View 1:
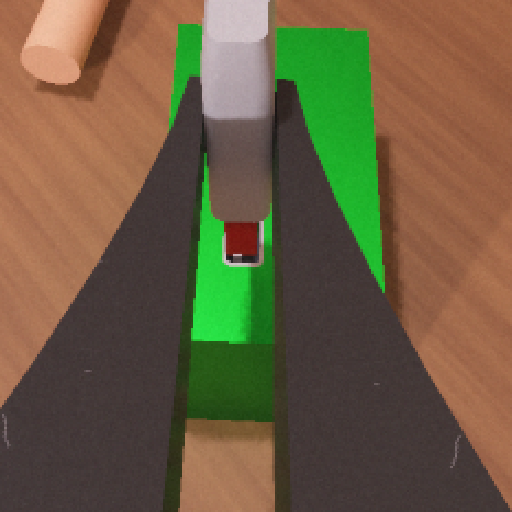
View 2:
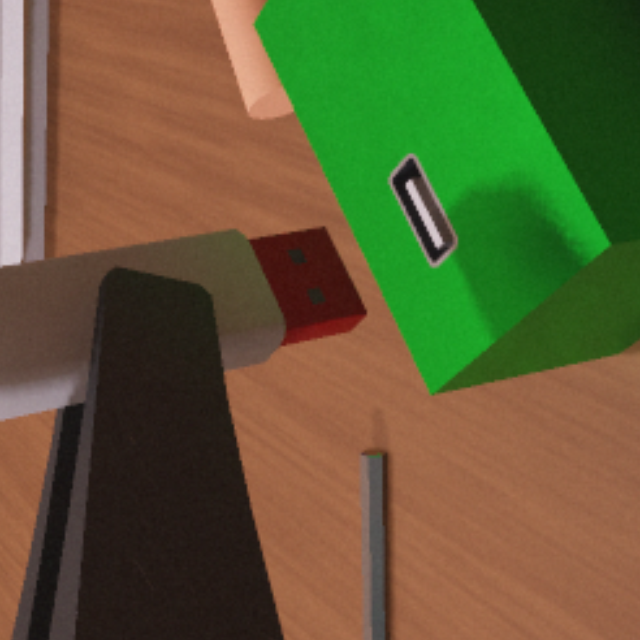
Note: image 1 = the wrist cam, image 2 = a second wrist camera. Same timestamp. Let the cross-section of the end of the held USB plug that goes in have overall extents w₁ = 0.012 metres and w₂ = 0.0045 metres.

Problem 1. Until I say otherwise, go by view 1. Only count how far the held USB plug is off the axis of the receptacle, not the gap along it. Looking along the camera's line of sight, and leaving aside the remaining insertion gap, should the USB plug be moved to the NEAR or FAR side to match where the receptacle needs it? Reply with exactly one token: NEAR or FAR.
FAR
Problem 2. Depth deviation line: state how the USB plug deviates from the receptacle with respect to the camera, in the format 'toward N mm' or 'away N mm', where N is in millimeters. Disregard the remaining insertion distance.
toward 7.4 mm
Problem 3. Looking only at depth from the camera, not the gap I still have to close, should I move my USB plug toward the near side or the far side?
Toward the far side.
